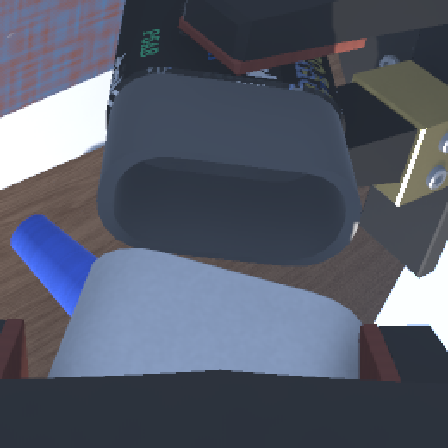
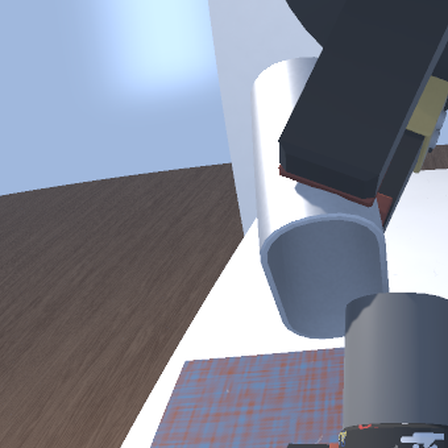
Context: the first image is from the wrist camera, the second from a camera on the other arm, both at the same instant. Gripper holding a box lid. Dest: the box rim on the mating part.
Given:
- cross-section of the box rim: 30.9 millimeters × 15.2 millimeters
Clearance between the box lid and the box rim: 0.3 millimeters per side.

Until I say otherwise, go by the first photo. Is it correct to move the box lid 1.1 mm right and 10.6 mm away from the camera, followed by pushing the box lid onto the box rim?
Not yet. That move goes the wrong way. Tilt the box lid's rear end 13 deg right and 8 deg towards the camera, pivoting on its leading end. Shift the box lid 1.1 mm right and 10.6 mm towards the camera. Then push it straight on.

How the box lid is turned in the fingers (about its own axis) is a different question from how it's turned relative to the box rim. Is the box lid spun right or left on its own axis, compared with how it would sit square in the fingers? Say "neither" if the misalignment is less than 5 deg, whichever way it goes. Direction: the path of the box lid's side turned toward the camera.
Right

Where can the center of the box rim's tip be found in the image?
(230, 211)

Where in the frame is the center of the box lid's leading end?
(225, 314)

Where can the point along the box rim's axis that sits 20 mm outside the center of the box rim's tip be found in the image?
(236, 340)

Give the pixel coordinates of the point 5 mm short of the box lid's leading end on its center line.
(216, 349)

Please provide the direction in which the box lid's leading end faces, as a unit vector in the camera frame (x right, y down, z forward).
[0.23, -0.66, 0.71]

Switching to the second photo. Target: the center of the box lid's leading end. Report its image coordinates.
(330, 286)

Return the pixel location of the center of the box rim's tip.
(400, 328)

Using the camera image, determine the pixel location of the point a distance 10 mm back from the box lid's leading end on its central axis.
(322, 234)

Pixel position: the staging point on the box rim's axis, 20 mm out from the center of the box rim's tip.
(400, 209)

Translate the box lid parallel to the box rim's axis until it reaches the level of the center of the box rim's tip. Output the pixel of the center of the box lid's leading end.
(328, 326)

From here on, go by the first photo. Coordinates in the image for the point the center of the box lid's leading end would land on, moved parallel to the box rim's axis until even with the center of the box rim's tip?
(224, 277)

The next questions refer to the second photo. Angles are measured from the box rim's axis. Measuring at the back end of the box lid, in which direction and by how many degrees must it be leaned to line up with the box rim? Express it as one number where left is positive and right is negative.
-10°

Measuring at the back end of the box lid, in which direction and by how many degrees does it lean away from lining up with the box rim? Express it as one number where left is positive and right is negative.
+10°
